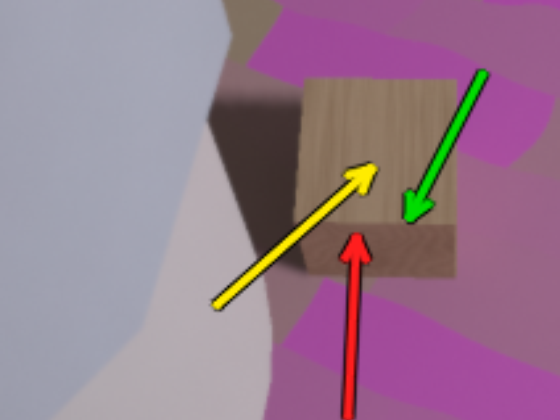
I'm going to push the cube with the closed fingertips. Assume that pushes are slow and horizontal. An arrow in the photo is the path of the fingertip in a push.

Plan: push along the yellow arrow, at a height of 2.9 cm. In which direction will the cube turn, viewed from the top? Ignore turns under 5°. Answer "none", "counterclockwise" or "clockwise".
none
